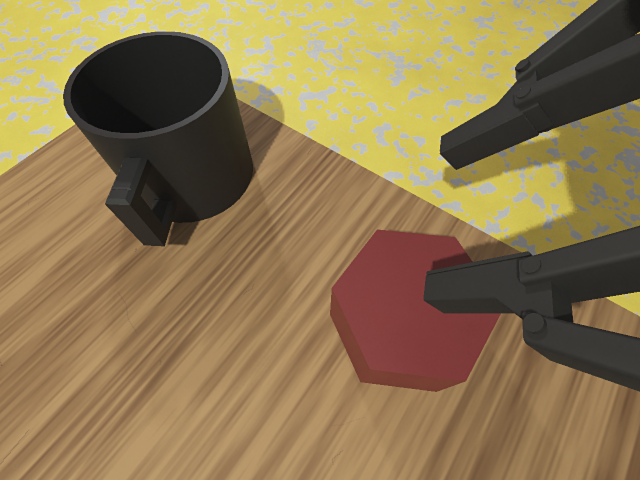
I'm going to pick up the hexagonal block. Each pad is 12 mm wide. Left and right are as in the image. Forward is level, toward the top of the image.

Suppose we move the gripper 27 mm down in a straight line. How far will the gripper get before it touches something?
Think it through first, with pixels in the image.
Path of the gripper's tip: [442, 215] to [424, 247]
Height above the table: 84 mm to 57 mm
Nothing is in the way.
Answer: All the way
